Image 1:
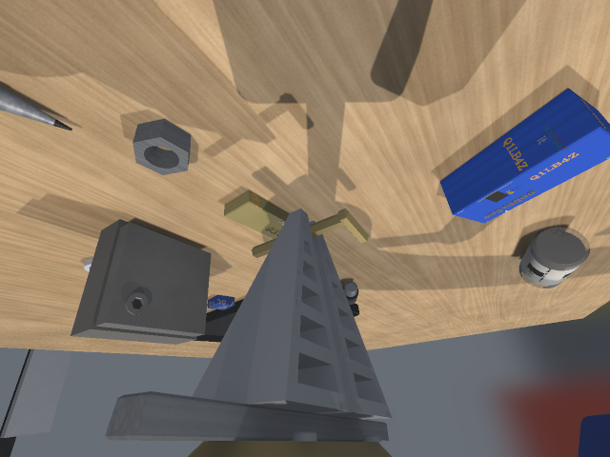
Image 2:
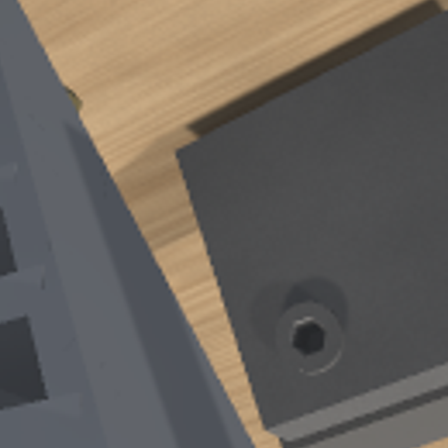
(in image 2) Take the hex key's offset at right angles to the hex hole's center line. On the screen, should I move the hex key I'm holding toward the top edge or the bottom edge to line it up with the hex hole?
bottom
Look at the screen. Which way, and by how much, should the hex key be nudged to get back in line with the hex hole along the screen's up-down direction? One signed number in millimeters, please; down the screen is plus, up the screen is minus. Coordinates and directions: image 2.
+7.4 mm
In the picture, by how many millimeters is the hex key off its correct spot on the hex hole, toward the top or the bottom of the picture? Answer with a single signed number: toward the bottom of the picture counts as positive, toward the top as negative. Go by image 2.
-7.4 mm
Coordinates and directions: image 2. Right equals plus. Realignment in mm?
-4.4 mm
